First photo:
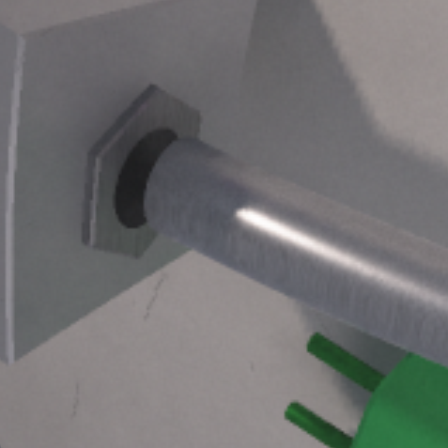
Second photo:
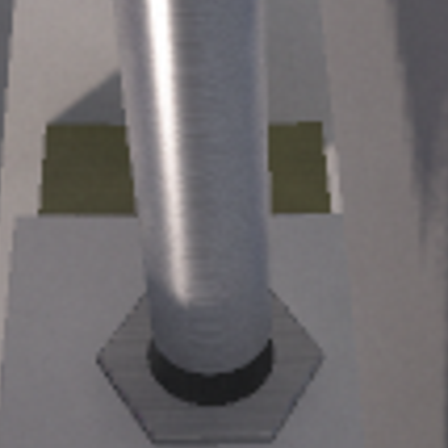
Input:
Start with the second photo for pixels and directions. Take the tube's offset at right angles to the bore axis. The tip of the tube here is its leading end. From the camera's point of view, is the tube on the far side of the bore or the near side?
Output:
The far side
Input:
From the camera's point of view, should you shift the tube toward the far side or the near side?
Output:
The near side
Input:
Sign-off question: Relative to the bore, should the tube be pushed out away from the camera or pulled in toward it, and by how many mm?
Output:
In toward the camera, 1.8 mm
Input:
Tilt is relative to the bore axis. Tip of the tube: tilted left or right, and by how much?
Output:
Right by 3°
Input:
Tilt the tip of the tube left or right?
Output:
Left
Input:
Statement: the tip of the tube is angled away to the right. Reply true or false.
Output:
true
